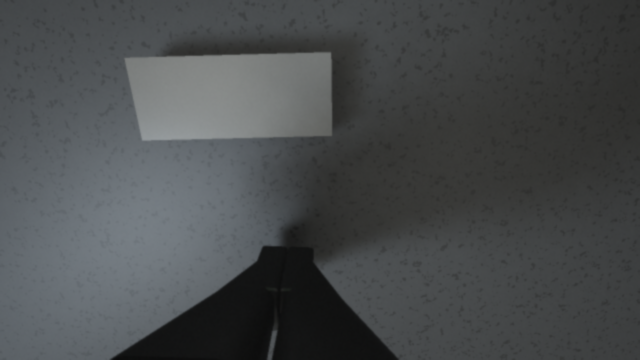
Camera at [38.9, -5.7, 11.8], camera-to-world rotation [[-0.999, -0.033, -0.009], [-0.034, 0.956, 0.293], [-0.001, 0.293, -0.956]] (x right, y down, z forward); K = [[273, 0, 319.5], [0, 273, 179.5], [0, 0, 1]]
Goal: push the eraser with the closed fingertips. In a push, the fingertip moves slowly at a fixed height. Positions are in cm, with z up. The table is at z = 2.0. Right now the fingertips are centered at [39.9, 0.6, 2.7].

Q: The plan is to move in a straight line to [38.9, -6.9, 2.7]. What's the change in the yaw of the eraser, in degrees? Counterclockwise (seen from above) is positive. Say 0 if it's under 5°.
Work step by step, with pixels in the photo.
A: The push goes from [287, 264] to [320, 54].
In the photo, it goes mostly up.
The center of mass is at [238, 98].
The push's line passes right of the center of mass.
Pushing up, right of the center of mass, turns it counterclockwise.
Answer: 47

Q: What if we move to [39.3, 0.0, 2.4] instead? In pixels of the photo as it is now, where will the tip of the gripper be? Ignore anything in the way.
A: [305, 248]
